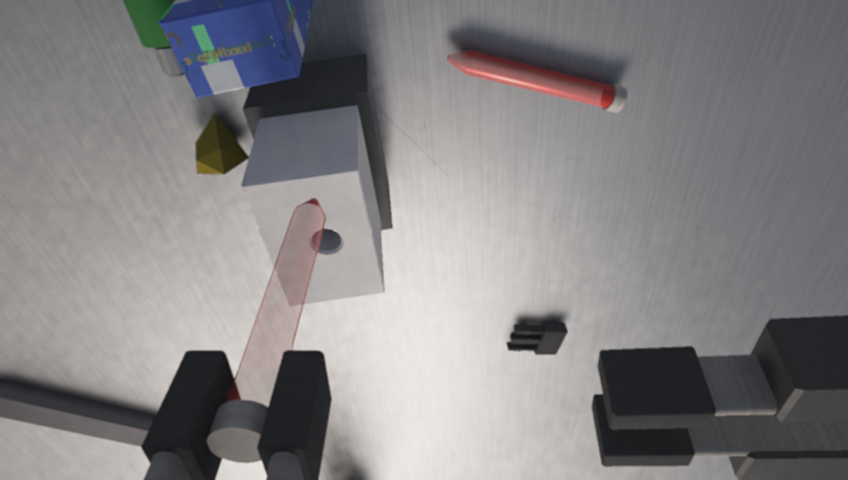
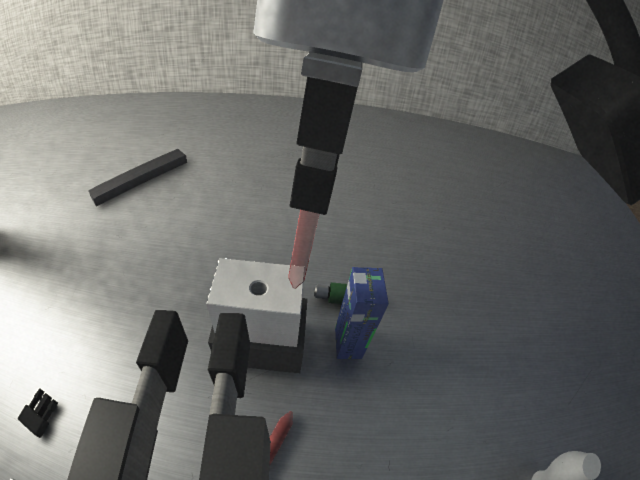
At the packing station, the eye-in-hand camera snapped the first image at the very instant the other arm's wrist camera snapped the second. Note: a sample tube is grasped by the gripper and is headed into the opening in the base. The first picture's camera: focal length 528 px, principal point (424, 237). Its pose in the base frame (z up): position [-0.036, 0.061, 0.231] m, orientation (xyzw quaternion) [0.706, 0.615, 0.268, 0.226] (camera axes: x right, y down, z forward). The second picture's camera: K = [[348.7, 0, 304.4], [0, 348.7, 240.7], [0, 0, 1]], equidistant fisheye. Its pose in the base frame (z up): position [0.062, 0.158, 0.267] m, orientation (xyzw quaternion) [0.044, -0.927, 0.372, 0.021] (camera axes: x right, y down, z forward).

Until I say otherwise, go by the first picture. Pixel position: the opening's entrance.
(326, 241)

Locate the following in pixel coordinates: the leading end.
(314, 201)

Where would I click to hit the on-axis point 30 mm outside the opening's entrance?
(322, 303)

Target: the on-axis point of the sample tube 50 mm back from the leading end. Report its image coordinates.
(280, 310)

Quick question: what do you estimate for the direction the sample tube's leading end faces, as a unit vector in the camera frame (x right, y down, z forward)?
[0.00, -0.60, 0.80]

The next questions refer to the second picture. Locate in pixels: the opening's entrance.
(258, 287)

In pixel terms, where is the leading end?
(294, 287)

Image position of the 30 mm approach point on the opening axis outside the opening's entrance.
(257, 257)

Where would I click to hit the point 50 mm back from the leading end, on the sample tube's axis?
(307, 225)

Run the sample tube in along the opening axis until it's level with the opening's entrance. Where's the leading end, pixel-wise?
(294, 293)

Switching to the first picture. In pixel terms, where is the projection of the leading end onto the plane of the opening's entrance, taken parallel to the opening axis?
(315, 189)

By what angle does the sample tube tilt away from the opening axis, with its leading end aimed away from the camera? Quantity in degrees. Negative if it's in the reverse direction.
3

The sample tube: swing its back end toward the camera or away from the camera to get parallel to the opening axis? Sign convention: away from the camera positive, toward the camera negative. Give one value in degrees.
3

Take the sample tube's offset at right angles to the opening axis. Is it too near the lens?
Yes

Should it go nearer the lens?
No

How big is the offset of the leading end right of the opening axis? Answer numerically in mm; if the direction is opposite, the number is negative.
-5.2

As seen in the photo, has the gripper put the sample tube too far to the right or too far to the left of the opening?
It has put it too far to the left.

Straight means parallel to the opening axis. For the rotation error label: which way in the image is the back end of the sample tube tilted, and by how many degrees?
Left, 6°

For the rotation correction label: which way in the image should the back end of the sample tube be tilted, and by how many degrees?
Right, 6°

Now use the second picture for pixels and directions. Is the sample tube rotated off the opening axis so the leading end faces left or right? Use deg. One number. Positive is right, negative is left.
-5

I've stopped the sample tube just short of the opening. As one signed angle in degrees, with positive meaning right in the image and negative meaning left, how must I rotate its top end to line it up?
-5°
